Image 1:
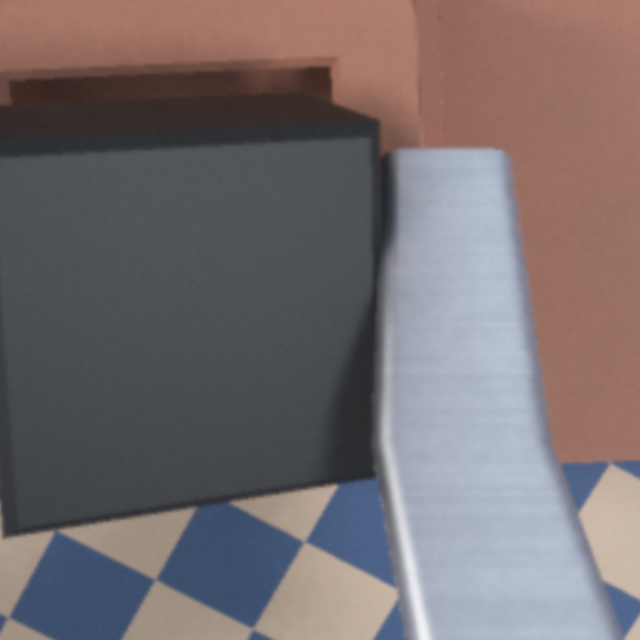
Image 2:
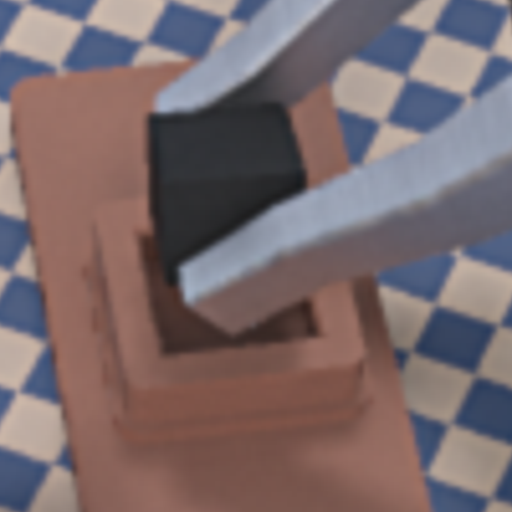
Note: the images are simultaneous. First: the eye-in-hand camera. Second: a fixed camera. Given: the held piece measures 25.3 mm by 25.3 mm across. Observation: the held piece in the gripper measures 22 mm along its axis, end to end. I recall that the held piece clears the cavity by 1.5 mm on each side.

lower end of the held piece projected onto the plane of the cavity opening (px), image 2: (225, 282)
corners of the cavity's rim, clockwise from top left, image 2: (139, 230), (291, 213), (319, 334), (163, 352)
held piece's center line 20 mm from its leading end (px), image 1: (194, 320)
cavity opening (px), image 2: (228, 282)
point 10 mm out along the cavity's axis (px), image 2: (230, 246)
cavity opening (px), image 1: (181, 232)

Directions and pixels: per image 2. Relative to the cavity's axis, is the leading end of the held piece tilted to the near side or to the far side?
near side

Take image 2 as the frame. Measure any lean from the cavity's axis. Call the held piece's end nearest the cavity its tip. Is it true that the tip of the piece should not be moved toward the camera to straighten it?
Yes

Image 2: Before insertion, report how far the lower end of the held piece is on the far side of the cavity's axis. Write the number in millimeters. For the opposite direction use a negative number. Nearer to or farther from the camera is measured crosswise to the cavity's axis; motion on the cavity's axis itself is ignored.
-0.2

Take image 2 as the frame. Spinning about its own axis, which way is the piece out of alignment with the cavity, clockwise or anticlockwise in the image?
It's out clockwise.

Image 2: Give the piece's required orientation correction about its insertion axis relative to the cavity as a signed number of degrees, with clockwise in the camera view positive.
-3°

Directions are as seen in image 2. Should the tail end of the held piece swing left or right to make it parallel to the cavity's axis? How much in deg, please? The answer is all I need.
right, 4°
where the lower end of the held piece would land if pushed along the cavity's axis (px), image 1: (180, 226)
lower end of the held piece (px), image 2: (227, 247)
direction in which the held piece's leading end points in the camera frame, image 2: [0.05, 0.78, 0.62]
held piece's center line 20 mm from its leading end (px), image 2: (225, 147)
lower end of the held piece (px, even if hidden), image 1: (153, 253)
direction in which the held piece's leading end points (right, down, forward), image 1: [-0.36, -0.18, 0.92]
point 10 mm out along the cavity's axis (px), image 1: (154, 261)
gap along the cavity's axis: 9.7 mm

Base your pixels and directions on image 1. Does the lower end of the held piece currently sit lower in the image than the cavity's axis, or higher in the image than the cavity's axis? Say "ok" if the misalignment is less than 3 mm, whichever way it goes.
ok

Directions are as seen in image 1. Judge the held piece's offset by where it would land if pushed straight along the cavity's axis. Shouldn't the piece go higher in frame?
No
